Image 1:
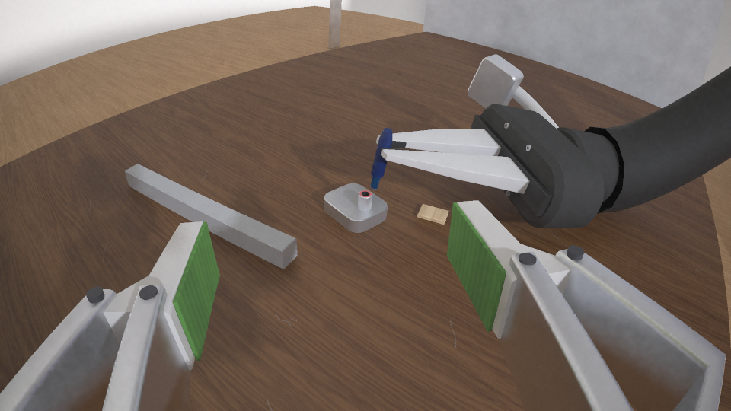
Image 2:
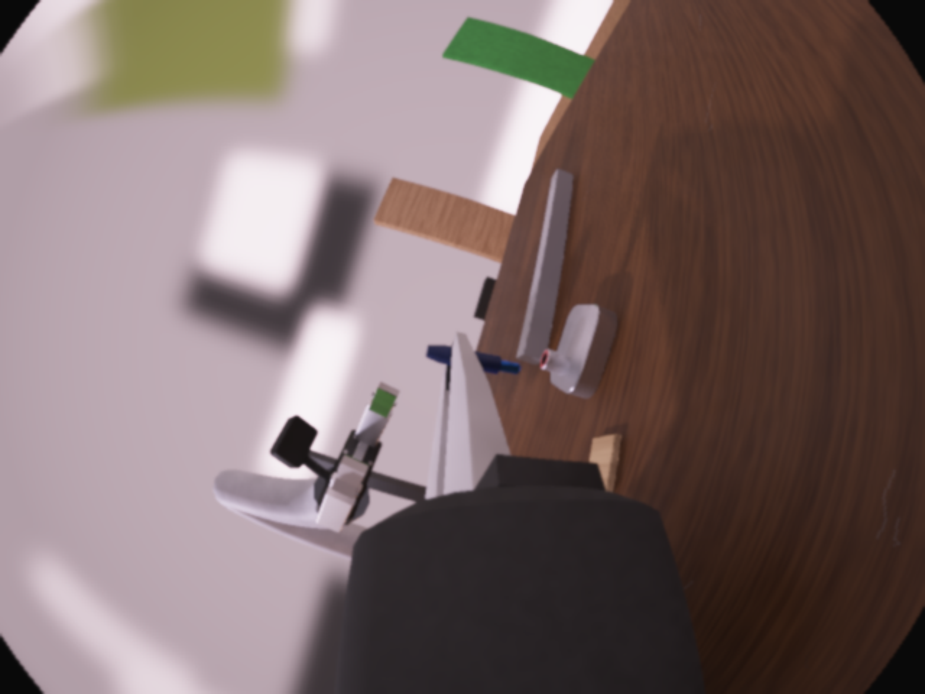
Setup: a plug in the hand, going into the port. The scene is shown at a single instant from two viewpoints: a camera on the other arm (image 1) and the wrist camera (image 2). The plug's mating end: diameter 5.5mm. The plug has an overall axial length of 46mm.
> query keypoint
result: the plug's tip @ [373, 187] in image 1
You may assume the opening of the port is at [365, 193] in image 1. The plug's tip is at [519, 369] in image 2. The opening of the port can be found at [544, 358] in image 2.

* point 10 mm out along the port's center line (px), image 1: [366, 182]
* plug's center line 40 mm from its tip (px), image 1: [386, 137]
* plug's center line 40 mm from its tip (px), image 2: [438, 353]
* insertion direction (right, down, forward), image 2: [0.95, 0.30, 0.07]
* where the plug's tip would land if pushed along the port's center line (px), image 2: [538, 375]
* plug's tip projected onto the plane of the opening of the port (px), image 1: [372, 199]

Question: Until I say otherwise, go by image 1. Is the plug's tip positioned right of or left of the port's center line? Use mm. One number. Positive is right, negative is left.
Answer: +6

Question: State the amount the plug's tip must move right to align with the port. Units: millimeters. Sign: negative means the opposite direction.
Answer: -6

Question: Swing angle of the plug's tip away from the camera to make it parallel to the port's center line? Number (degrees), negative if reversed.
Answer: -0.4

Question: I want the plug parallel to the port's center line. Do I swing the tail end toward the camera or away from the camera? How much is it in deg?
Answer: away, 0.4 deg

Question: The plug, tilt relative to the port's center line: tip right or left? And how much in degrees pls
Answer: left, 7.2 deg

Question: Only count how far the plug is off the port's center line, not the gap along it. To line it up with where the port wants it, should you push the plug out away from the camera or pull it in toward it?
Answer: Push out
